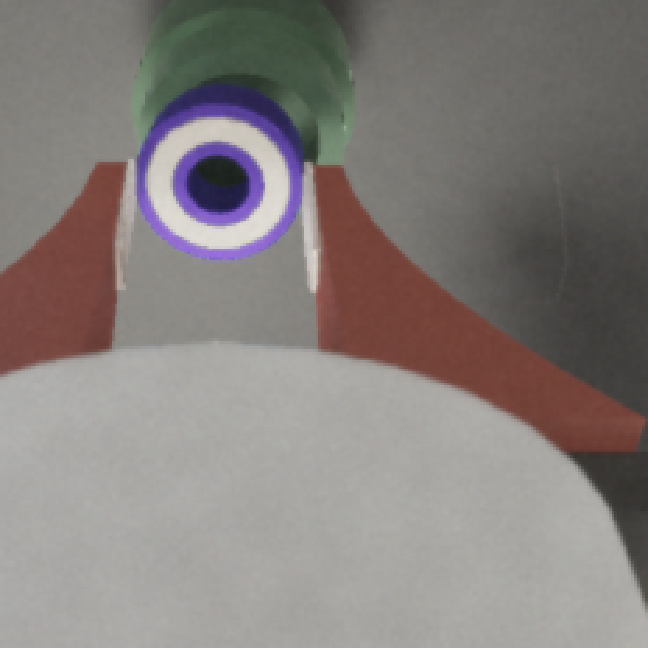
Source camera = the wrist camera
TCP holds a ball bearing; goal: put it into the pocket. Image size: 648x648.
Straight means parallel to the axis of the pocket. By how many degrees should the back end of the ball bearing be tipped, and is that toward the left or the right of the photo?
3.1°, toward the right.
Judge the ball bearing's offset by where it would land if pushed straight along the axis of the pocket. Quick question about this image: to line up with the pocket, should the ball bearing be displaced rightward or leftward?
It should be displaced rightward.
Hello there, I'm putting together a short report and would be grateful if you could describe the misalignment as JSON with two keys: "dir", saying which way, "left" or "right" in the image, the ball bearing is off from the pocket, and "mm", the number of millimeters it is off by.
{"dir": "left", "mm": 2.0}
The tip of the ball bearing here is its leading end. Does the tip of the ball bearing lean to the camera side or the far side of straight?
It leans to the far side, by 9.3°.
